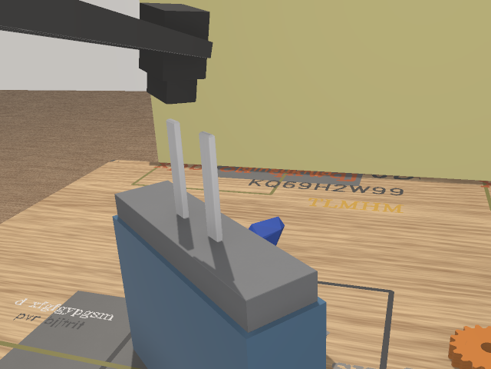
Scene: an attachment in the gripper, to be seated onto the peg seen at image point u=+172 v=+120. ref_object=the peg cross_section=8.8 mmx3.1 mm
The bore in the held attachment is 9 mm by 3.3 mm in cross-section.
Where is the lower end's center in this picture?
(170, 96)
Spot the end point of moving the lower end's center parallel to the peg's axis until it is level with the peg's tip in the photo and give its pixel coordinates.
(174, 126)
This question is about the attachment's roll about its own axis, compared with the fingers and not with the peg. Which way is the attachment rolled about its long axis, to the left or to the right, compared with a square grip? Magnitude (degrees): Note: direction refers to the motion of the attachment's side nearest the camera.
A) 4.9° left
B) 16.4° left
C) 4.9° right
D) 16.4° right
A
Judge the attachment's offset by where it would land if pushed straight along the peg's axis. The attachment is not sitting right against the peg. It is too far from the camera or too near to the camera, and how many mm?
Too near to the camera, by 11.5 mm.
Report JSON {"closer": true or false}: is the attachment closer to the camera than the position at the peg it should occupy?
{"closer": true}
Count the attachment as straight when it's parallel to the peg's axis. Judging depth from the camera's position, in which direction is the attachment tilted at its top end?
Toward the camera's position
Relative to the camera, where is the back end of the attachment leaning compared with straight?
Toward the camera
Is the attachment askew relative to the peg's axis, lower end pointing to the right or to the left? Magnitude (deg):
left, 7.9°
